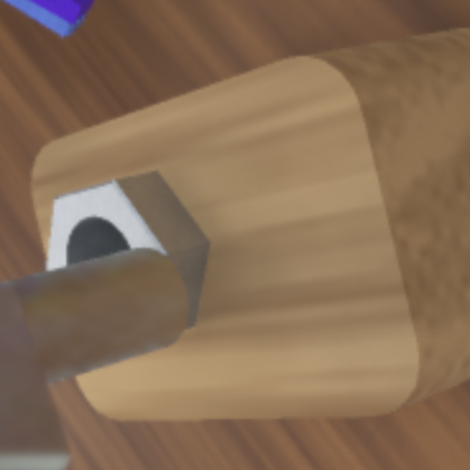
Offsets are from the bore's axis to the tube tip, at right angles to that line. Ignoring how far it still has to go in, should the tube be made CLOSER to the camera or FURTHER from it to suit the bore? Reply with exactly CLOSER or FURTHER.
FURTHER

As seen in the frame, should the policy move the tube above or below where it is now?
Above

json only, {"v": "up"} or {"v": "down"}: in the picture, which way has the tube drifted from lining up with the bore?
{"v": "down"}

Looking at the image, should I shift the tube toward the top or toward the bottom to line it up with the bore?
Shift it toward the top of the image.
